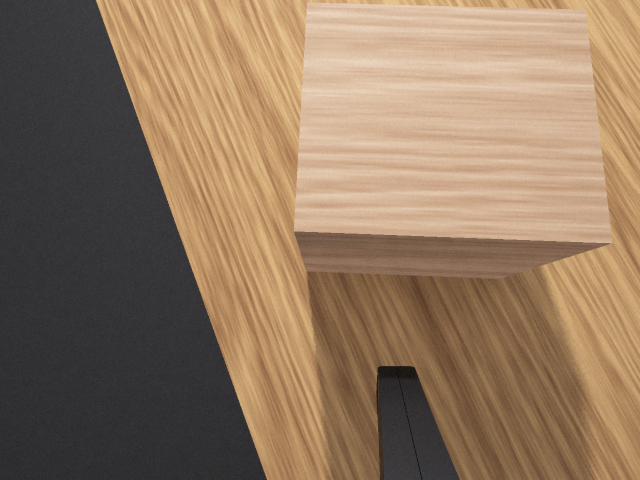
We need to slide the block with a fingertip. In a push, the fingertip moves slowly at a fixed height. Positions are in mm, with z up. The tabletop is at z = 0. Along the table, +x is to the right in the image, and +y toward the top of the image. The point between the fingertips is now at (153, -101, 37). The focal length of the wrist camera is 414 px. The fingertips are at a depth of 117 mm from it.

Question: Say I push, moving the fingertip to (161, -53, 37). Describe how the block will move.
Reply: It slides along with almost no turn.

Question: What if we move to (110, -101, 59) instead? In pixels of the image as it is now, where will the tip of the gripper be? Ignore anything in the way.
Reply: (224, 385)

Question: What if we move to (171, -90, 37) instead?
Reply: (457, 335)
